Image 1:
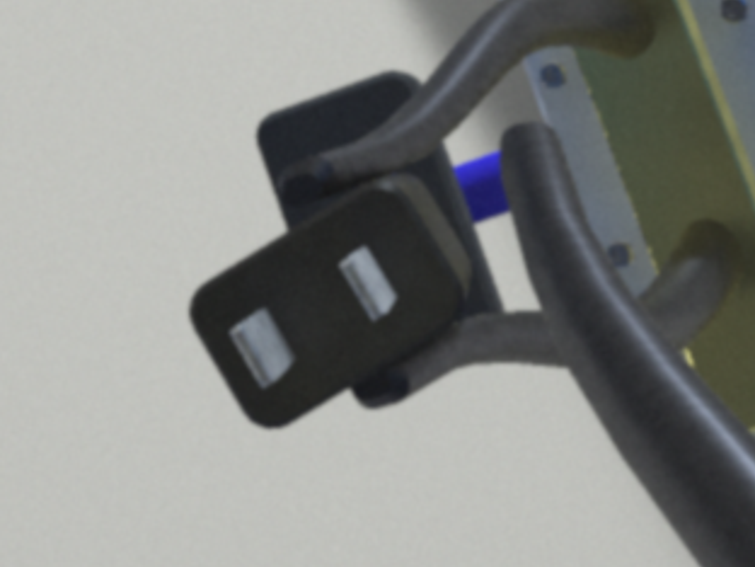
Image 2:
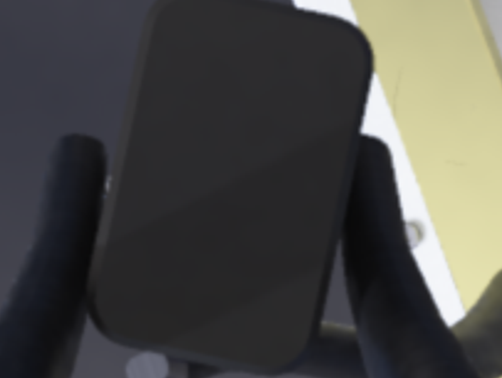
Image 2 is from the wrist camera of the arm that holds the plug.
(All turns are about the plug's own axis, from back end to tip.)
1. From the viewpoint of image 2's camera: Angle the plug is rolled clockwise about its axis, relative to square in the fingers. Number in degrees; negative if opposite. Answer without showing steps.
12
